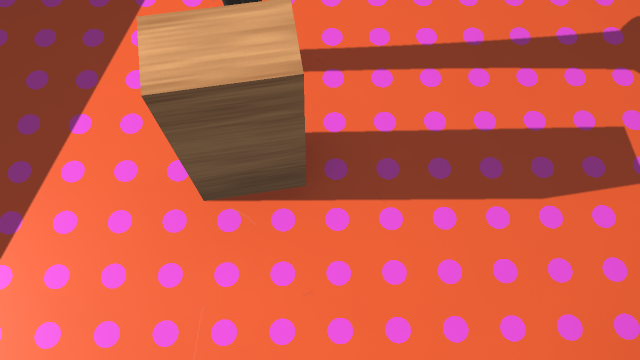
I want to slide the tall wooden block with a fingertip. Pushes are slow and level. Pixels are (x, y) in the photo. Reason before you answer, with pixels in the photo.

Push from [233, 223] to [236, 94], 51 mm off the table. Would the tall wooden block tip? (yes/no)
Center of mass: [238, 118]
The push is 51 mm up, and the edge of the base is 12 mm past the center of mass.
Tipping takes table friction over about 0.2, and most tables have more.
Answer: yes
